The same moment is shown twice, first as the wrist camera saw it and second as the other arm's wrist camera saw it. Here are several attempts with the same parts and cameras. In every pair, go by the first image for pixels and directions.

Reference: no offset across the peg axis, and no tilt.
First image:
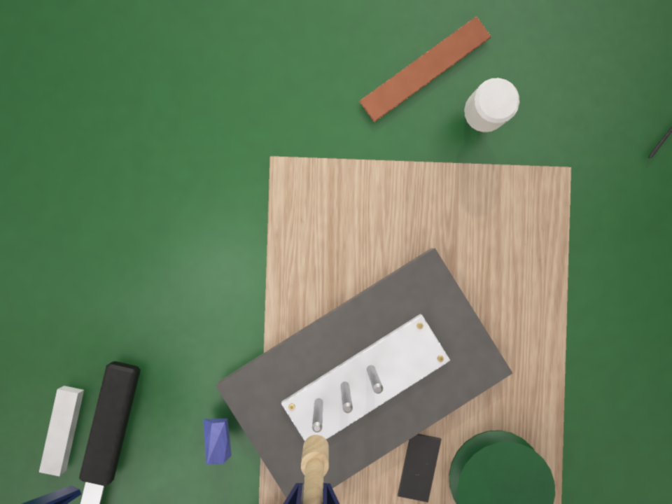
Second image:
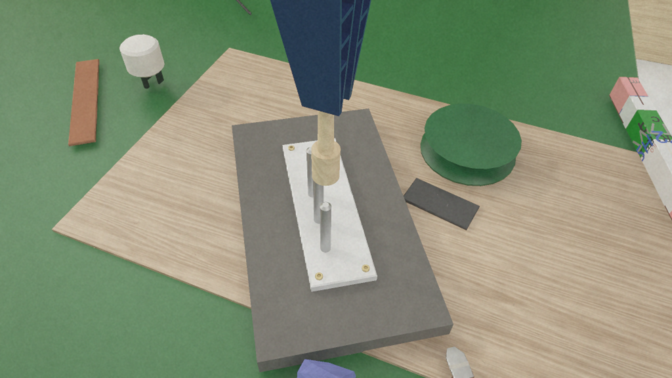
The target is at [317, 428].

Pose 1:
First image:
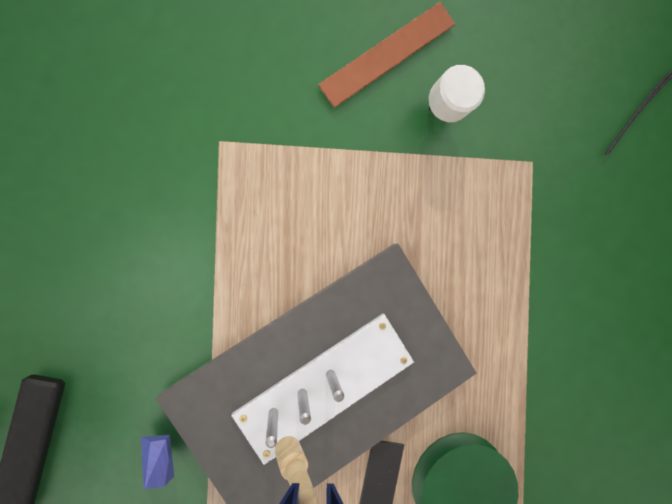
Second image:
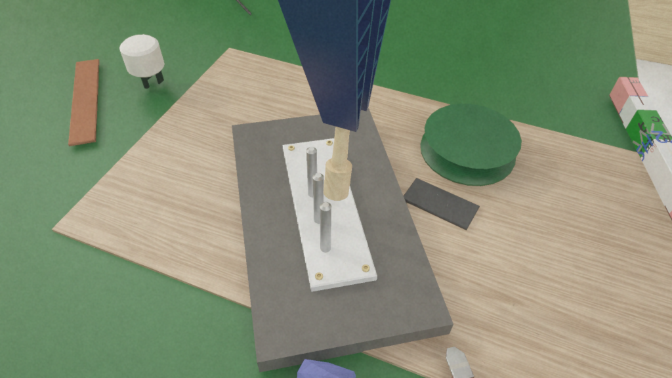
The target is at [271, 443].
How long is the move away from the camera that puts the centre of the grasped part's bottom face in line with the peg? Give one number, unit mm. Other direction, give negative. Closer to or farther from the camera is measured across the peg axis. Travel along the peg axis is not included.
-2.4
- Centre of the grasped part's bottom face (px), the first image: [287, 448]
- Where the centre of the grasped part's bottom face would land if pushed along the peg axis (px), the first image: [287, 447]
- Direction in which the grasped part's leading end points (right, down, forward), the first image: [-0.30, 0.00, 0.95]

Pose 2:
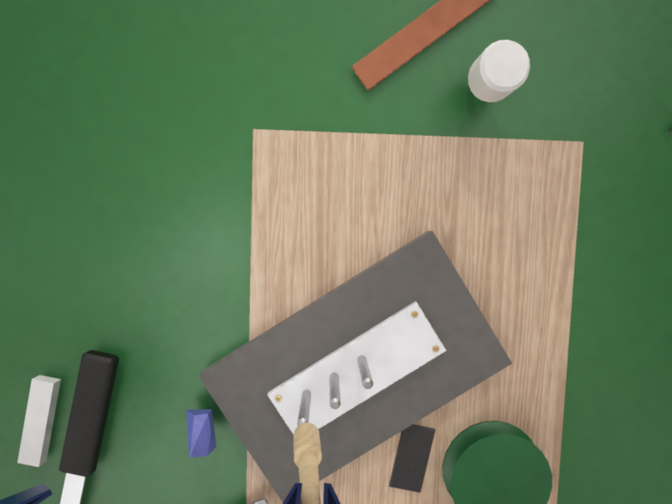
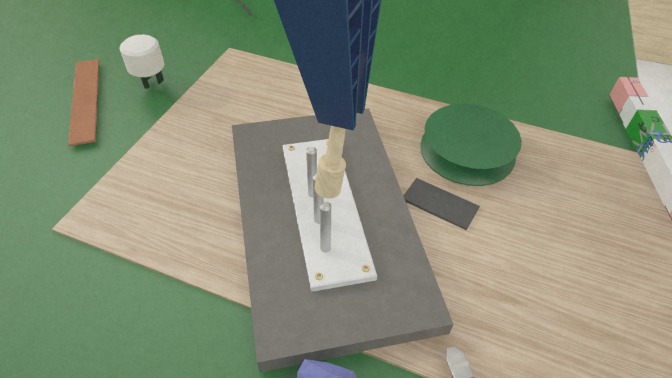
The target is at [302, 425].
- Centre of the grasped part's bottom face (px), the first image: [306, 434]
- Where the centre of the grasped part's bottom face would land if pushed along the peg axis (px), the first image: [307, 425]
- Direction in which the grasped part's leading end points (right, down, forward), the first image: [-0.11, -0.15, 0.98]

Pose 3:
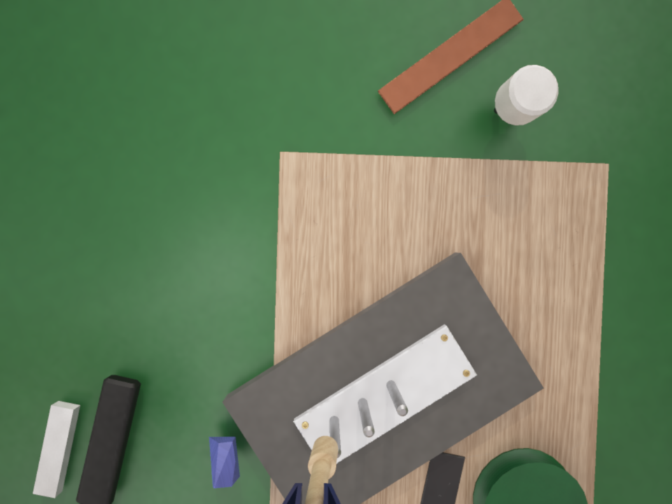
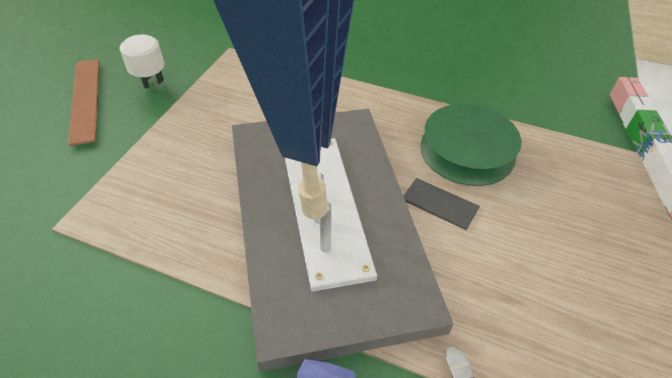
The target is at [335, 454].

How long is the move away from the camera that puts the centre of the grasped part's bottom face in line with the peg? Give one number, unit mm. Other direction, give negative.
+4.0
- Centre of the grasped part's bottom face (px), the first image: [325, 448]
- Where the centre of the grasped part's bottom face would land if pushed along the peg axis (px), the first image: [325, 447]
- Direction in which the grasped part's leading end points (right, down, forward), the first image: [0.07, 0.01, 1.00]

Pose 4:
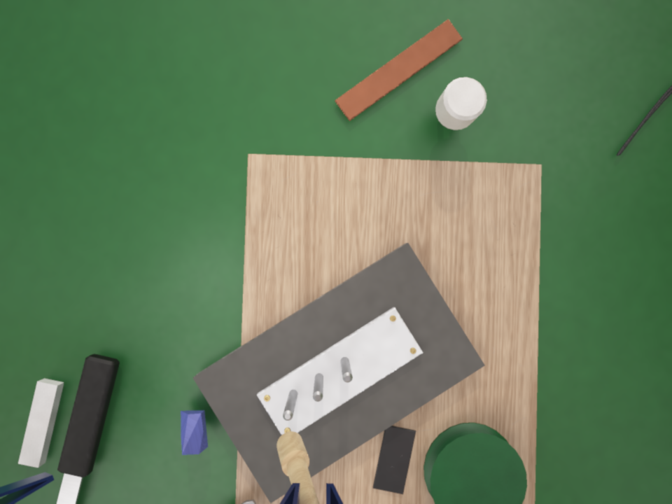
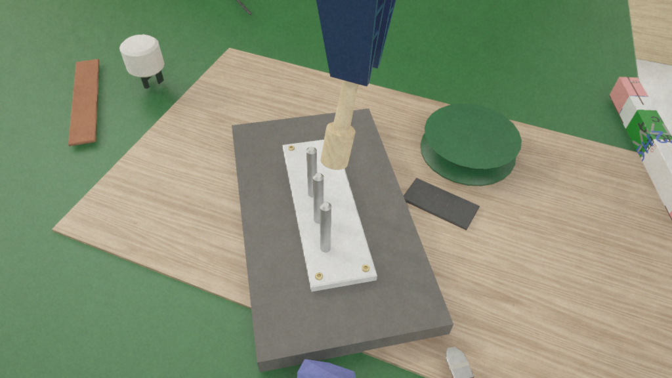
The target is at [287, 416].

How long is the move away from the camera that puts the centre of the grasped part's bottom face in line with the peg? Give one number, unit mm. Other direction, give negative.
-1.8
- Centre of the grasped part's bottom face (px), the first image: [289, 443]
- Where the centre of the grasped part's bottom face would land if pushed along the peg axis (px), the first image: [294, 421]
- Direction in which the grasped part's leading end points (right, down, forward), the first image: [-0.28, -0.06, 0.96]
